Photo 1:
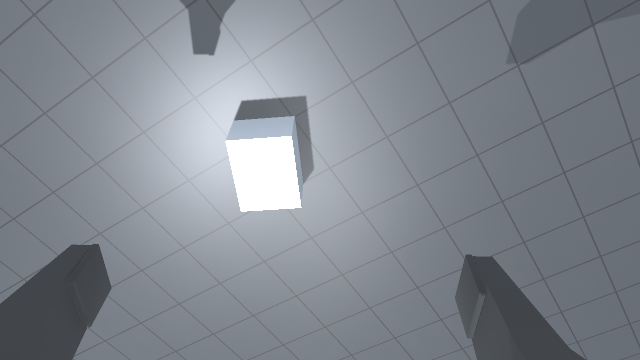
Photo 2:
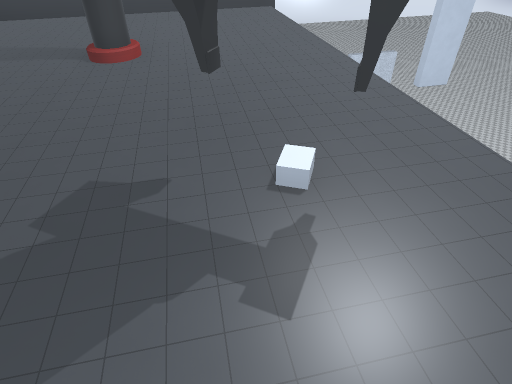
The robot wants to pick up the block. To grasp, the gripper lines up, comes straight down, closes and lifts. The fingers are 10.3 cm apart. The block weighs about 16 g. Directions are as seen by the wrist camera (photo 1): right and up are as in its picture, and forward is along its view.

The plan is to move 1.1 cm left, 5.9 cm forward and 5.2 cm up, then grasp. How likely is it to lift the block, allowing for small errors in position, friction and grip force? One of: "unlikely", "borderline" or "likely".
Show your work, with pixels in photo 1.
Open fingertips: (144, 116) and (391, 123)
Their height above the table: 0.8 cm
Way in: clear.
The fingers overlap it by 1.1 cm from their tips.
Width at the pads: 2.7 cm
Once gripped, the pads press on it head-on.
Weight: about 16 g
Center of mass: (267, 164), 1.6 cm horizontally from the middle of where it's gripped
The pads can hold that.
Answer: likely

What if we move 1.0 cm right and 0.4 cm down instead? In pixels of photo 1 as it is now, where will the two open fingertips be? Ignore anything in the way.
(141, 279) and (495, 289)

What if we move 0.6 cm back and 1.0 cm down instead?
(96, 305) and (465, 316)

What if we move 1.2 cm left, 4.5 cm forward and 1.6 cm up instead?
(128, 202) and (394, 210)

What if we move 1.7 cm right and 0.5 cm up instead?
(165, 247) and (519, 257)

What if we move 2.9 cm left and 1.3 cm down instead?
(8, 311) and (361, 322)
